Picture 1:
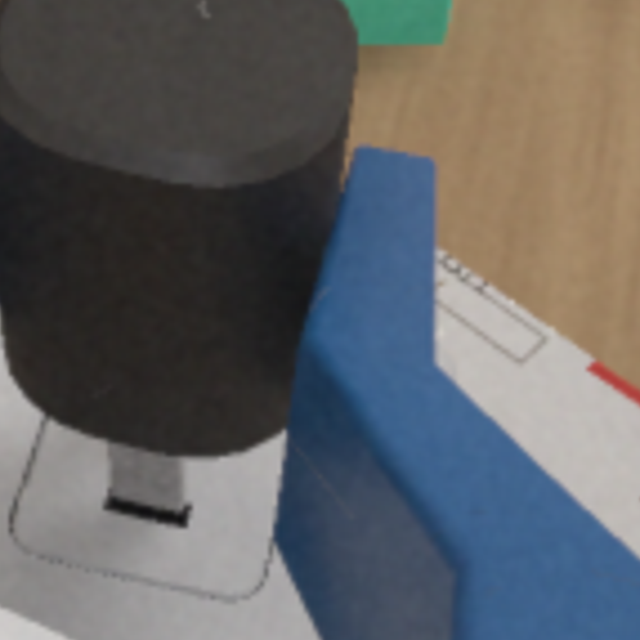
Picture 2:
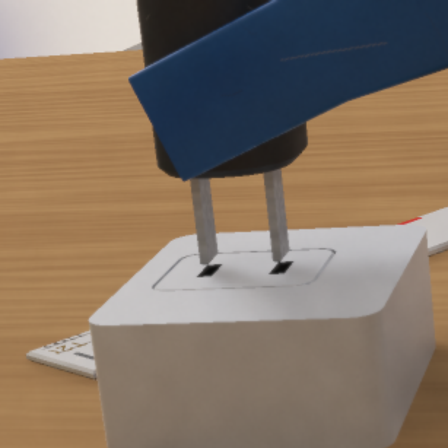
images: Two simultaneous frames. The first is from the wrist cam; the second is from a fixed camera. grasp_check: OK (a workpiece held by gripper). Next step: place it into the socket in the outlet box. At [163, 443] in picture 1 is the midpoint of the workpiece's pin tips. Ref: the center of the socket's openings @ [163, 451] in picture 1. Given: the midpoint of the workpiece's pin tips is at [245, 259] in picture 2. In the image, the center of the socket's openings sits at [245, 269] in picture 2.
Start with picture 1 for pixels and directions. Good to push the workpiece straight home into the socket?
Yes. It's lined up and straight, so push it straight in.
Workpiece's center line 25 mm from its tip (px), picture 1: [164, 282]
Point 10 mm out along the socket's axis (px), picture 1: [162, 393]
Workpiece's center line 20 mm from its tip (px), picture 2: [232, 143]
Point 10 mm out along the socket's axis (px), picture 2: [238, 212]
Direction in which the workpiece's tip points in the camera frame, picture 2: [0.11, 0.95, 0.30]
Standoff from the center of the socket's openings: 1.7 mm
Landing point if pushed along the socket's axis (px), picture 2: [246, 268]
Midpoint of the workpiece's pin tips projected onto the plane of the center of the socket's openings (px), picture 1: [163, 452]
